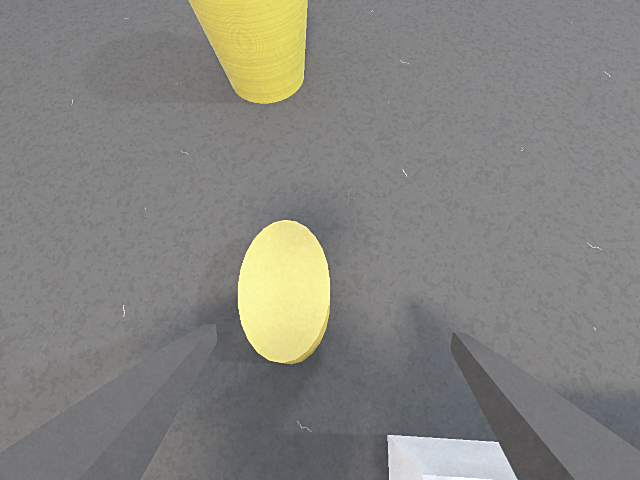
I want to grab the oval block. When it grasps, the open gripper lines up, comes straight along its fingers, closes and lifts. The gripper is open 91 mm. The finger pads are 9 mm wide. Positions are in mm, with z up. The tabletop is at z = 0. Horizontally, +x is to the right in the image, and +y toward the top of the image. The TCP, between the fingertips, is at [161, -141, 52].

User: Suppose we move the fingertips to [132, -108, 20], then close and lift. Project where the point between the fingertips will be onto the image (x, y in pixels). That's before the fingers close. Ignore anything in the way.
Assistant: [277, 278]

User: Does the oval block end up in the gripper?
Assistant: Yes

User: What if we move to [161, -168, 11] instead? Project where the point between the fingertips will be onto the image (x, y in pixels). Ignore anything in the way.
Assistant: [332, 404]

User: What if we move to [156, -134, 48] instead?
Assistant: [320, 319]

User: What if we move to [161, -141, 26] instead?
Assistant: [331, 342]

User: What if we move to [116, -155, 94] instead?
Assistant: [146, 378]
